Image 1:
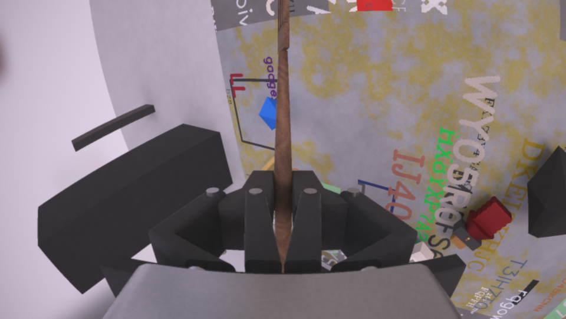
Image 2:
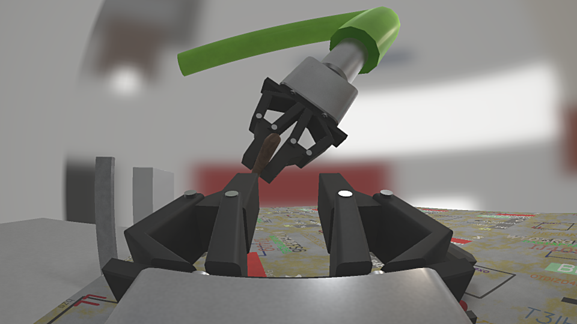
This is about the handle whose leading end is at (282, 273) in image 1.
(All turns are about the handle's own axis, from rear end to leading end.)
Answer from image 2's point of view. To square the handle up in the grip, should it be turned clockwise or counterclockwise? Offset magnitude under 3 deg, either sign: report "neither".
Counterclockwise
